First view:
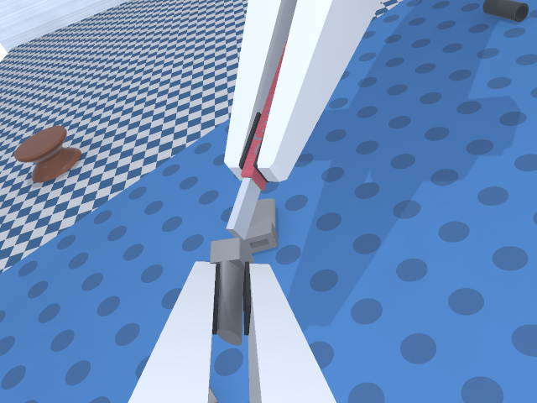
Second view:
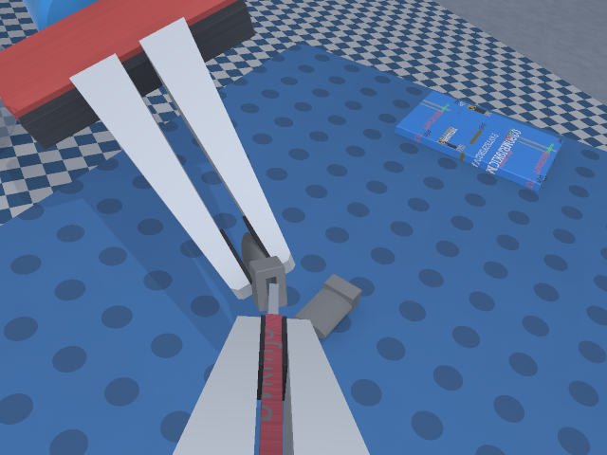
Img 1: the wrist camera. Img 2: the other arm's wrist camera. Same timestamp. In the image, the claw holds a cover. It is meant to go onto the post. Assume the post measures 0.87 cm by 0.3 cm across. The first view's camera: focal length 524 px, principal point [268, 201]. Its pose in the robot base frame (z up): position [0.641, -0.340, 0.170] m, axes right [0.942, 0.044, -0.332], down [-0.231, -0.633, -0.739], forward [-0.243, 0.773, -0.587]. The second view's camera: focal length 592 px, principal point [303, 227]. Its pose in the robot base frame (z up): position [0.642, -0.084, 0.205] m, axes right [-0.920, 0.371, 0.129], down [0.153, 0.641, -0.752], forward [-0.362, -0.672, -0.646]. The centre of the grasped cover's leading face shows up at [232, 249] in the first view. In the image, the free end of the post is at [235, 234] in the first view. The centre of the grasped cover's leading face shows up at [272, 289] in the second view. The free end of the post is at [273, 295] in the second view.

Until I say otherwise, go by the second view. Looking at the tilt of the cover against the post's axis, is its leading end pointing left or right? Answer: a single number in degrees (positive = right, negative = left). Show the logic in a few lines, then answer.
Leading end at [272, 289]
30 mm back along its center line: [249, 252]
If it were straight, that would be at [272, 252]
The difference has a component of 23.3 px left
At about 2.57 px/mm, that's 23.3 / 2.57 = 9.1 mm
Its rear end leans asin(9.1 / 30) = 18° that way, so its leading end points right
So: 18
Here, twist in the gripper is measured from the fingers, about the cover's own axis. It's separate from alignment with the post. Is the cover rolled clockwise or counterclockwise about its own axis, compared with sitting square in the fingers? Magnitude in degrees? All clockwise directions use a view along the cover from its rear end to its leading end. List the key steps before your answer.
Across its leading end, its midline runs from [257, 292] to [286, 286]
Square in the fingers, that would run from [258, 297] to [285, 281]
So it's rolled about 21° counterclockwise
So: Counterclockwise, 21°
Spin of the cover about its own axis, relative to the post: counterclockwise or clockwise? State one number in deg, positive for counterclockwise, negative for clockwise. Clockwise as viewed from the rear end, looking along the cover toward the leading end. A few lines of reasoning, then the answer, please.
Across its leading end, its midline runs from [257, 292] to [286, 286]
Matched to the post, that would run from [257, 290] to [286, 288]
So it's rolled about 9° clockwise
So: -9
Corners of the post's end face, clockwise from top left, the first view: [226, 228], [233, 229], [244, 240], [237, 239]
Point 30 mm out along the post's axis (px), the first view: [208, 317]
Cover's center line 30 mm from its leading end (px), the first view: [229, 334]
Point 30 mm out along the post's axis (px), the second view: [273, 257]
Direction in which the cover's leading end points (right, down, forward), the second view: [0.34, 0.38, -0.86]
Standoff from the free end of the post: 5.3 mm
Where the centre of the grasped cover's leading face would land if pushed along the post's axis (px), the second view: [271, 296]
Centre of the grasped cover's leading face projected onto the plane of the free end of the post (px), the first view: [237, 235]
